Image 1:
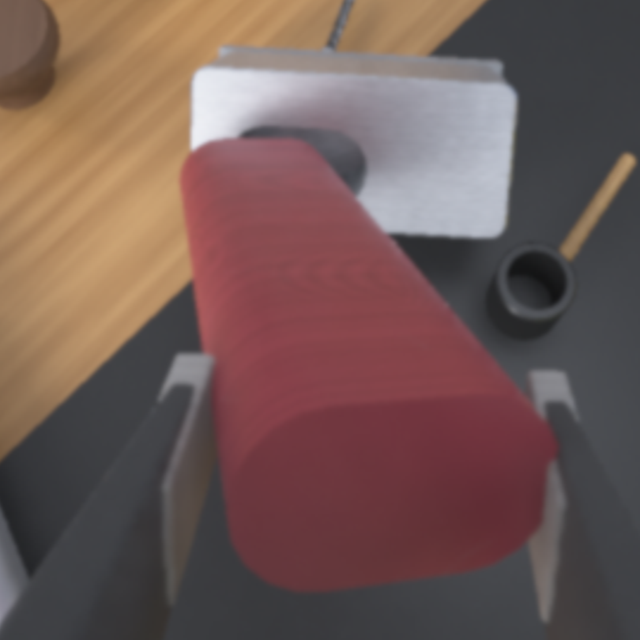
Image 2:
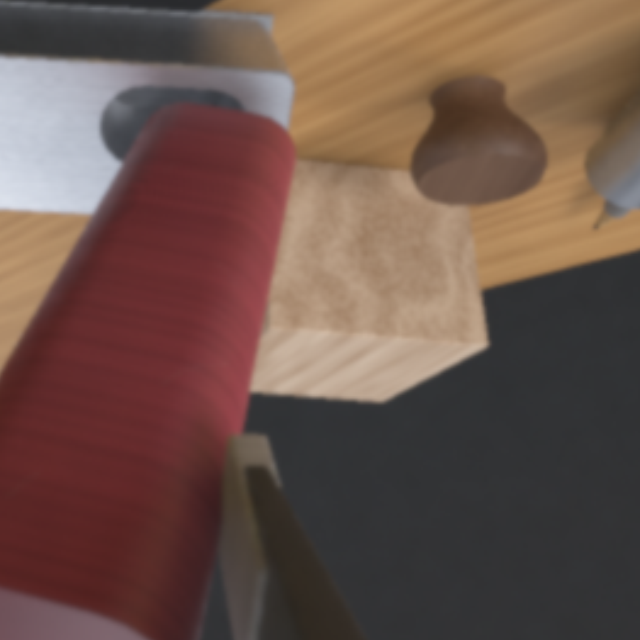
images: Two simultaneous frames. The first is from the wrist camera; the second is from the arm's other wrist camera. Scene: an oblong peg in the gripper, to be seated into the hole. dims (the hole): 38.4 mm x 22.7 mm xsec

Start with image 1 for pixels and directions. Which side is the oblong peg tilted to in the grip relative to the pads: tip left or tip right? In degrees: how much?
left, 15 deg
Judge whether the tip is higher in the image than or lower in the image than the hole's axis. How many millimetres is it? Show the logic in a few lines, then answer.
Tip at [254, 179], hole at [296, 168]
Gap along the axis ≈ 12.3 mm
Pushed straight in, it lands at [261, 168]
Its miss has a component of 0.3 px toward the bottom of the picture
Scale that way ≈ 3.62 px/mm
Offset = 0.3 / 3.62 = 0.1 mm
Answer: lower, 0.1 mm
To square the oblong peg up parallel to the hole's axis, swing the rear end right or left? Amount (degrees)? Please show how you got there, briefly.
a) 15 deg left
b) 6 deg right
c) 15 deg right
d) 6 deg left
Tip at [254, 179]
50 mm back along its center line: [282, 238]
If it were straight, that would be at [217, 238]
The difference has a component of 63.2 px right
At about 4.93 px/mm, that's 63.2 / 4.93 = 12.8 mm
Its rear end leans asin(12.8 / 50) = 15° that way, so its tip points left
Answer: a
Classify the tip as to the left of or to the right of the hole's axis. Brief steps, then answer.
Tip at [254, 179], hole at [296, 168]
Gap along the axis ≈ 12.3 mm
Pushed straight in, it lands at [261, 168]
Its miss has a component of 34.7 px left
Scale that way ≈ 3.72 px/mm
Offset = 34.7 / 3.72 = 9.3 mm
Answer: left
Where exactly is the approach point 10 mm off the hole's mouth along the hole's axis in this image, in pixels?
[292, 177]
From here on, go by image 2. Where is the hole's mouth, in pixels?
[175, 129]
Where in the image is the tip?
[217, 149]
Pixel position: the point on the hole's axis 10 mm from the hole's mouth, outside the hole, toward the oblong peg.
[178, 145]
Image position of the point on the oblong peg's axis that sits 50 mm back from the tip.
[177, 251]
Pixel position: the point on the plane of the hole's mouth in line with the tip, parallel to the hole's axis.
[212, 129]
